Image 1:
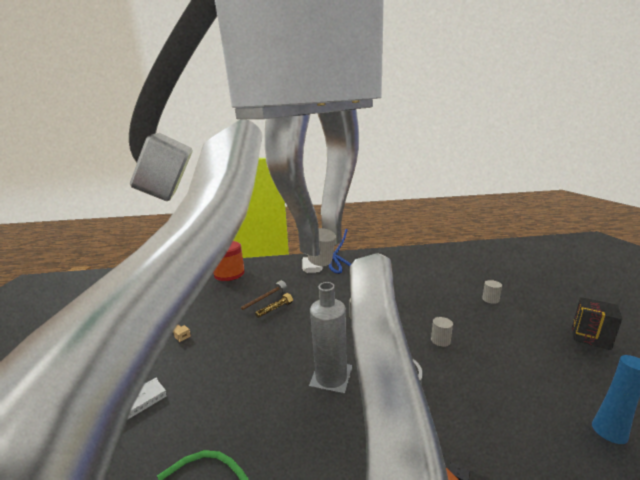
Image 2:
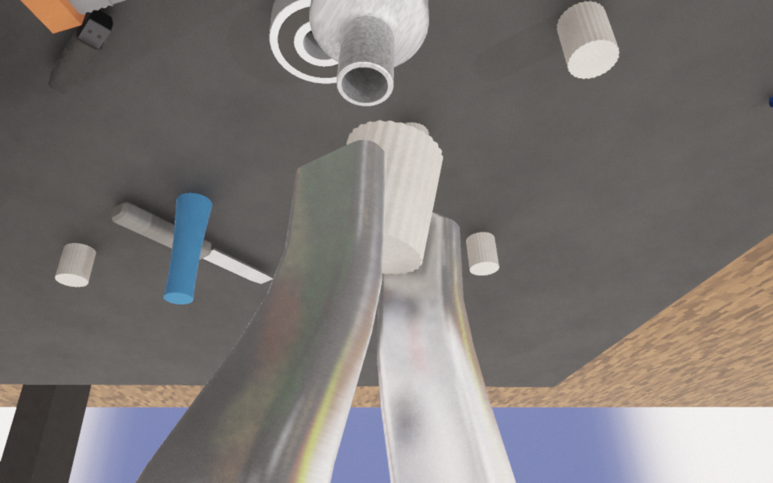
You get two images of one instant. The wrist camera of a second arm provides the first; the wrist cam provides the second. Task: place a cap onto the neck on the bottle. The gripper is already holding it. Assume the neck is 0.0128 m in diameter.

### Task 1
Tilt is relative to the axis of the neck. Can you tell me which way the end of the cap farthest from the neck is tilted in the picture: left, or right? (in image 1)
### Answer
Right
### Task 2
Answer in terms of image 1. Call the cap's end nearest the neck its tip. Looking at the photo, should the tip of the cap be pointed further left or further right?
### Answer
It should be pointed further right.
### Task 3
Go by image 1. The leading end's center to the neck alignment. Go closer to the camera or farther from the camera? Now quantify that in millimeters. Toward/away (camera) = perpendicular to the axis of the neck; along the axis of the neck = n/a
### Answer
6.3 mm closer
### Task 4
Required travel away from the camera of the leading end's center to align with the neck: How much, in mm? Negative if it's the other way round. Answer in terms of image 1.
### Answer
-6.3
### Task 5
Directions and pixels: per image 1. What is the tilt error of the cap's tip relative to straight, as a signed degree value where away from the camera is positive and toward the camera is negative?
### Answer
+9°
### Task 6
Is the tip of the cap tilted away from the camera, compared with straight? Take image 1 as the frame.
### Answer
Yes
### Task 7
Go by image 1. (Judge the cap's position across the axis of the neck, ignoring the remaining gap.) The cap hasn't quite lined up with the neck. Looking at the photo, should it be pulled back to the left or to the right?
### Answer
It should be pulled back to the right.
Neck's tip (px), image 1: [326, 286]
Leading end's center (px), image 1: [319, 258]
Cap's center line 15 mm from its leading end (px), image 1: [322, 243]
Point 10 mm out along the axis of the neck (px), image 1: [325, 275]
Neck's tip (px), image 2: [364, 85]
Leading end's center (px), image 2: [394, 151]
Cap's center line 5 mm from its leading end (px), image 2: [389, 172]
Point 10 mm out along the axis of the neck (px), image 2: [362, 118]
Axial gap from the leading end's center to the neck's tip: 21.5 mm
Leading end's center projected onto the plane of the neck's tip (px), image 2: [396, 77]
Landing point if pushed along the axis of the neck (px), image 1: [321, 282]
